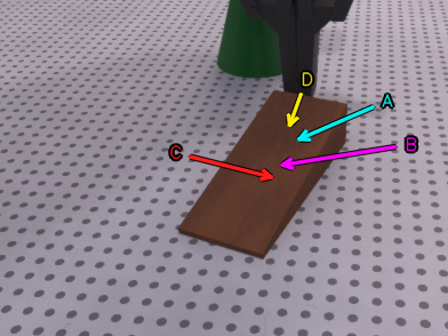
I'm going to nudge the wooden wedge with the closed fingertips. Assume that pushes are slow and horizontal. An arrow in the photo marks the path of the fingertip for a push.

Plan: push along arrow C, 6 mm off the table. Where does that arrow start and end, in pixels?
From (190, 156) to (271, 177)

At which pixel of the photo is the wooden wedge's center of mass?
(281, 156)

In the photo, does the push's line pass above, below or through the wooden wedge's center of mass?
Below it

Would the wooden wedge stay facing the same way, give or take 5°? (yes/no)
no
